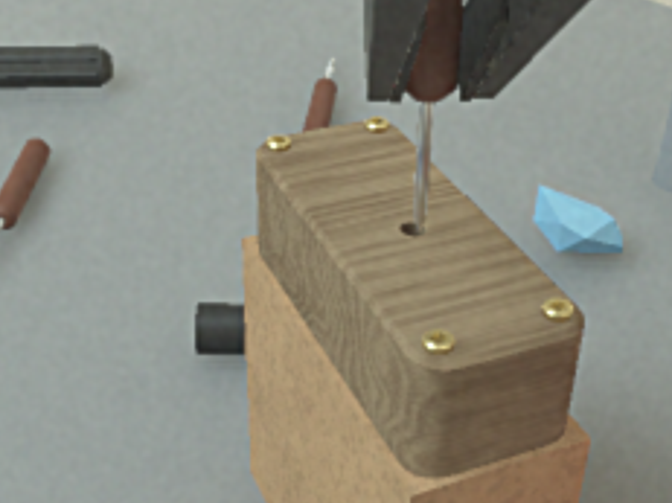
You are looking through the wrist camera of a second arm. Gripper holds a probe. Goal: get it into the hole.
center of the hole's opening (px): [413, 228]
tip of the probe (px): [418, 232]
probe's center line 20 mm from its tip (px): [424, 140]
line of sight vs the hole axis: 57°
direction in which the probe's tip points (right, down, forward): [-0.02, 0.82, 0.58]
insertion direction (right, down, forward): [-0.02, 0.82, 0.58]

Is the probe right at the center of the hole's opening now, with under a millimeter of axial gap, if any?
yes
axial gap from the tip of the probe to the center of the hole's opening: 0.5 mm
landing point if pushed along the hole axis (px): [418, 235]

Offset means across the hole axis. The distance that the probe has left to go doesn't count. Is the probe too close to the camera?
Yes.

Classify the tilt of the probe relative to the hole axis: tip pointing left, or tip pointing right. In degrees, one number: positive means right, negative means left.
0
